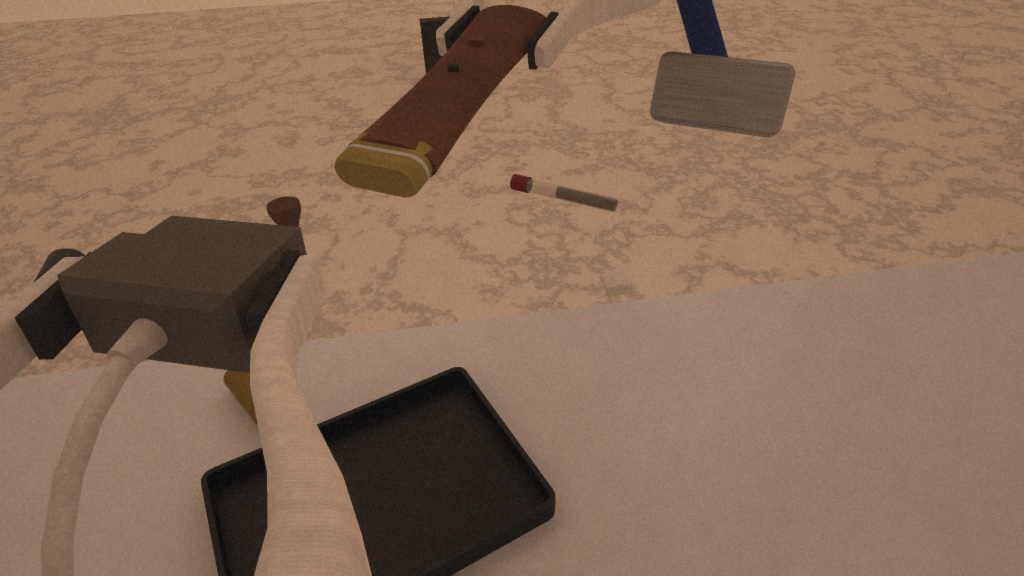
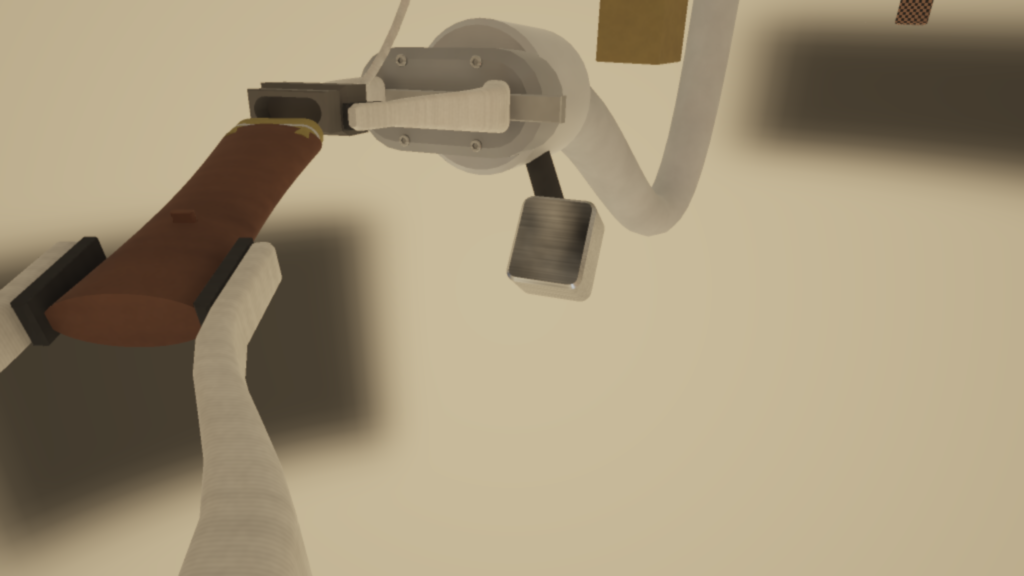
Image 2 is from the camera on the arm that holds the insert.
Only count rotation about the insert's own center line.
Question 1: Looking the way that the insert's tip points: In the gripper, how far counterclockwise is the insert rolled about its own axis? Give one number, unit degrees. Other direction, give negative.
0
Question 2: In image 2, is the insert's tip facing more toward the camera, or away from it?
away
